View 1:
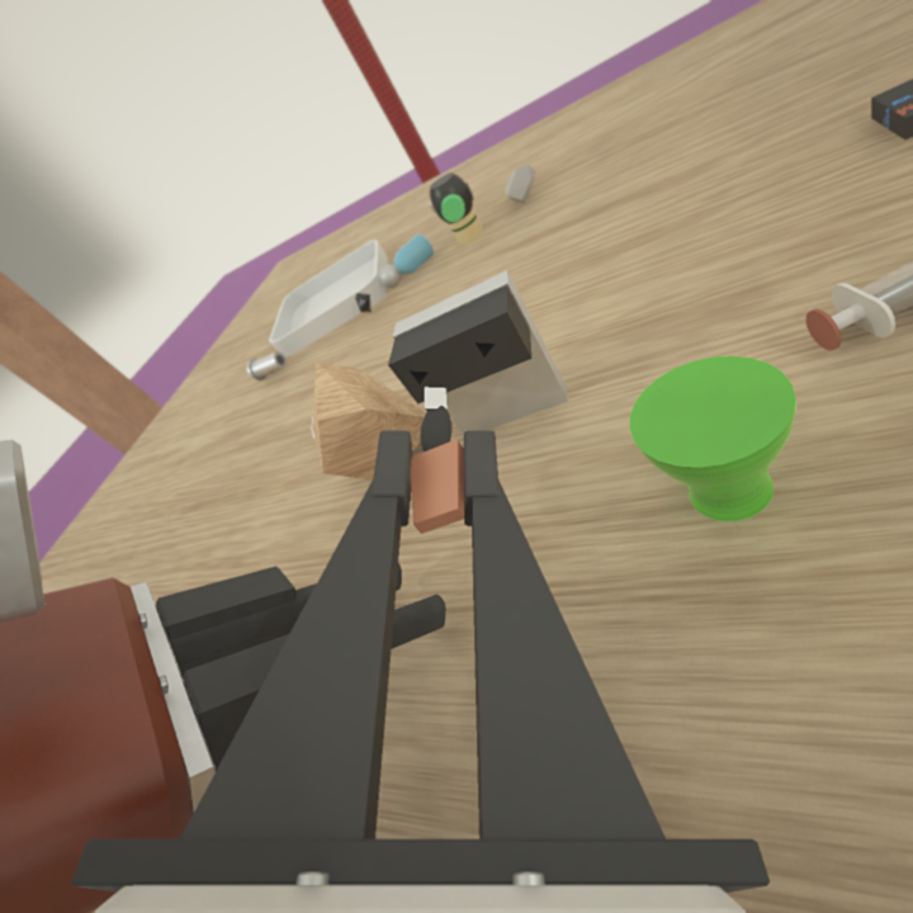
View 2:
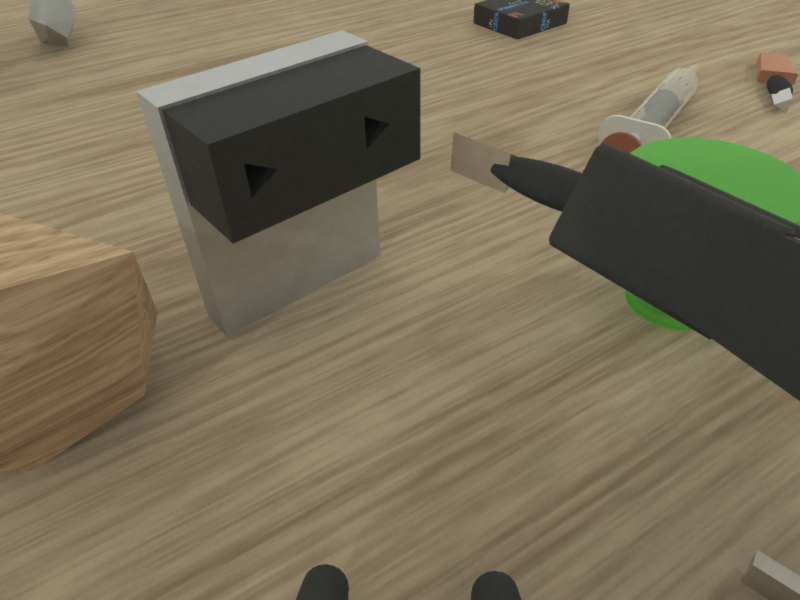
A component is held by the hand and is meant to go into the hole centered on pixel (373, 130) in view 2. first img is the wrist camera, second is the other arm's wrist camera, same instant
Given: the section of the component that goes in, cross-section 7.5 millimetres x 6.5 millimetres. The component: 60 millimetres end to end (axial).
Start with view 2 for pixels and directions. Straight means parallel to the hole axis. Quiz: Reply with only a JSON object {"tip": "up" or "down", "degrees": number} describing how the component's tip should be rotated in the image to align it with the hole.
{"tip": "up", "degrees": 5}

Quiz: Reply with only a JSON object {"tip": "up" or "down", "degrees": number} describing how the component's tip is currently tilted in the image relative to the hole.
{"tip": "down", "degrees": 5}

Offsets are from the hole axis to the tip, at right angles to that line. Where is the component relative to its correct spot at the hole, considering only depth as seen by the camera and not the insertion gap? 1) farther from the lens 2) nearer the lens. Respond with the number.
2

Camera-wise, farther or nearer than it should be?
Nearer

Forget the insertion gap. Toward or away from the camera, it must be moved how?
Away from the camera

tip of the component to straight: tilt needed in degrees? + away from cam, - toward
+6°

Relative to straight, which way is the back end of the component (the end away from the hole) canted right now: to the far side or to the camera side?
Far side

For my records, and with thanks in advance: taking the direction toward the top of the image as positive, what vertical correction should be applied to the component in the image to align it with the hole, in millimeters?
-5.0 mm
